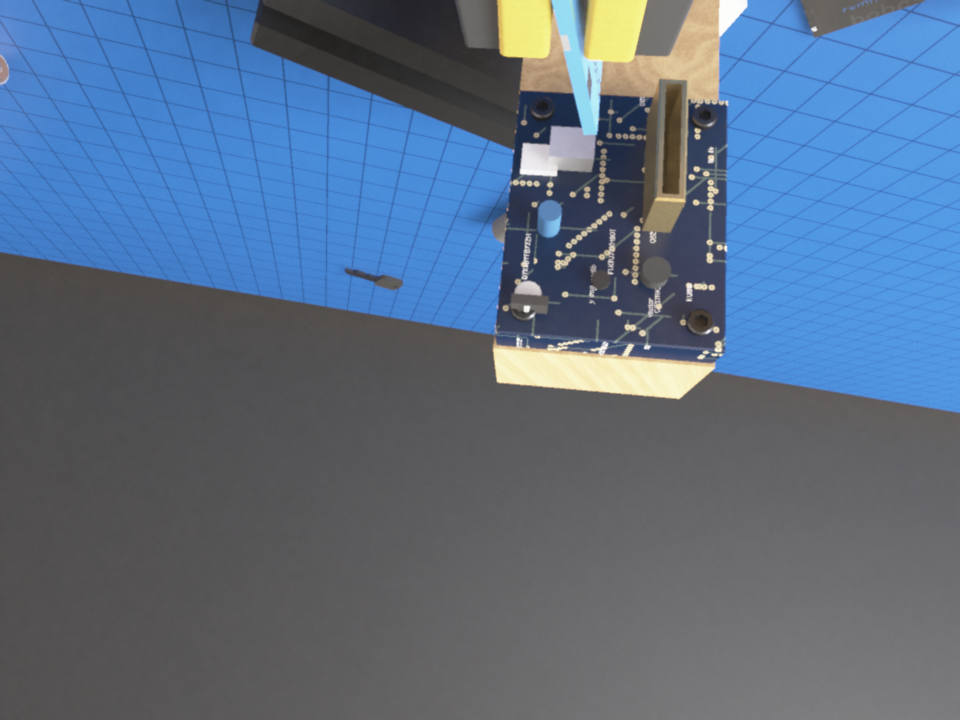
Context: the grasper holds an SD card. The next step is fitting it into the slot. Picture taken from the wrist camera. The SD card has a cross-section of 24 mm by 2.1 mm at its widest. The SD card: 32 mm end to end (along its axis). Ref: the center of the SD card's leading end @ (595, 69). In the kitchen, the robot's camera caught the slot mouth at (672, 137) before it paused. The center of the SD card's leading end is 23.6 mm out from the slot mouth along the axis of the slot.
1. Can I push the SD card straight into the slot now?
Not yet. Swing the SD card's rear end 12 degrees right and 6 degrees away from the camera, pivoting on its leading end. Move the SD card 17 mm right and 7 mm away from the camera. Then slide it straight in.
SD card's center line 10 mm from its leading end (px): (588, 28)
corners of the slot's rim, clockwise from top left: (666, 83), (682, 83), (679, 194), (661, 193)
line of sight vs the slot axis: 35 degrees
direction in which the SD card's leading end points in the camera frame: [0.28, 0.22, 0.93]
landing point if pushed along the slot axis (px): (581, 149)
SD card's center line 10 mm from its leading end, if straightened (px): (603, 25)
